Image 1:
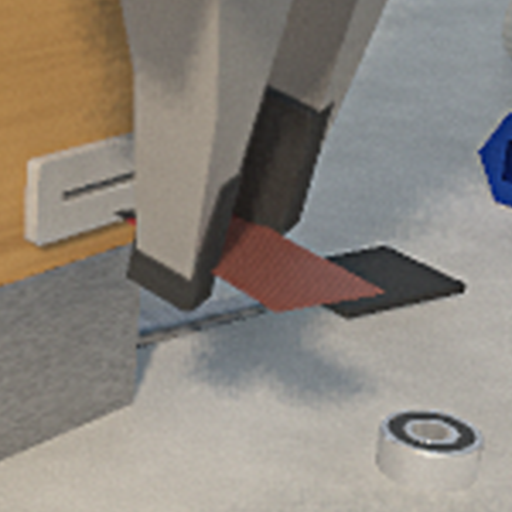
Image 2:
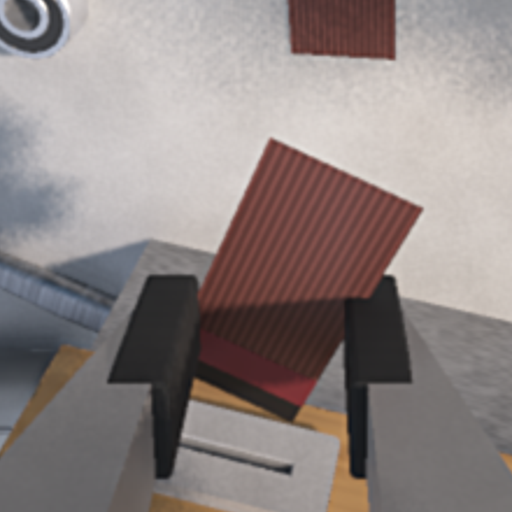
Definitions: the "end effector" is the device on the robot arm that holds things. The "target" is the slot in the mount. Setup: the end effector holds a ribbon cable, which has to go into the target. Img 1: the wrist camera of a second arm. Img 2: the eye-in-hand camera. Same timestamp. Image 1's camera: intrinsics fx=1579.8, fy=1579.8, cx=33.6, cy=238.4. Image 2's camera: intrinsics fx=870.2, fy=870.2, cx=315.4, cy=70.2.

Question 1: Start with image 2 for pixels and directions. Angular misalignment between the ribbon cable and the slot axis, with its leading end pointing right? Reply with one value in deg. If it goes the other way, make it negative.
-14.9
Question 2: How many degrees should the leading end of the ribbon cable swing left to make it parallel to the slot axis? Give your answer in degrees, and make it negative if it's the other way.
-14.9
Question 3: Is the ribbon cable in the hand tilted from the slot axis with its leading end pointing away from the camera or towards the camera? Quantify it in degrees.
away, 2.2 degrees
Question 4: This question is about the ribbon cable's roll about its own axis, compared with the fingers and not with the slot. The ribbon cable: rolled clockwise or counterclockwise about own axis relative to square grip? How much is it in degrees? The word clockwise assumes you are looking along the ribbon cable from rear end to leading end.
clockwise, 12.9 degrees
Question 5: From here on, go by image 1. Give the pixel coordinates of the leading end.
[164, 205]
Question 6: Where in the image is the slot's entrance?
[107, 185]
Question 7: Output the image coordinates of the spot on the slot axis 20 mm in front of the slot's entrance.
[193, 215]
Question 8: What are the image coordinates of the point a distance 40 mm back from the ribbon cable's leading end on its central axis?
[311, 290]
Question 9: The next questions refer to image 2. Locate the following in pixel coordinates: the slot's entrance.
[222, 451]
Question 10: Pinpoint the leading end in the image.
[229, 392]
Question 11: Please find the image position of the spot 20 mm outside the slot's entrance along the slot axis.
[231, 362]
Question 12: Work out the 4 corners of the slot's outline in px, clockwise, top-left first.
[157, 429], [292, 463], [289, 473], [153, 438]
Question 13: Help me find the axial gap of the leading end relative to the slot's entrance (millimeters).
14 mm
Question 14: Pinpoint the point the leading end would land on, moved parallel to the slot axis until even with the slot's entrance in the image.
[223, 451]
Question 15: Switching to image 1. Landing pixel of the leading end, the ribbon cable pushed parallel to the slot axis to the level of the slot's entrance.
[106, 185]
